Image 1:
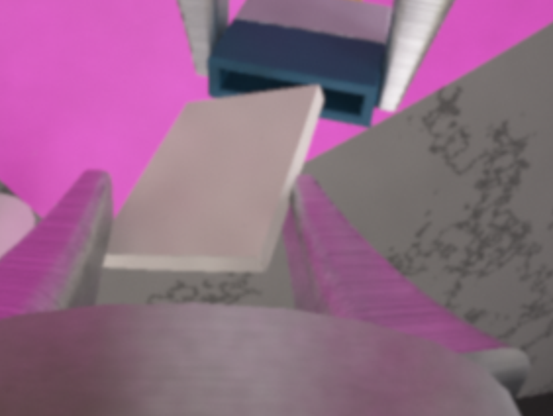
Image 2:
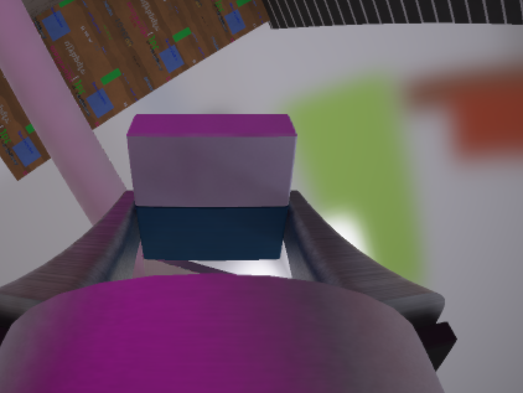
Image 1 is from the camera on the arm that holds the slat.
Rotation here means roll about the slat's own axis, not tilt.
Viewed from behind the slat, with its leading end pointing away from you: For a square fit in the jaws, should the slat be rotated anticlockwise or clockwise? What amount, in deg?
23° clockwise
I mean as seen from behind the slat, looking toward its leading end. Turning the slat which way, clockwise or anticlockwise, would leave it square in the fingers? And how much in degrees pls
23° clockwise
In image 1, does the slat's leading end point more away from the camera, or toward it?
away
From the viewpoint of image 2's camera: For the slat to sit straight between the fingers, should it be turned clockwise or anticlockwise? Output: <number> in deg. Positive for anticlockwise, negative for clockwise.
+23
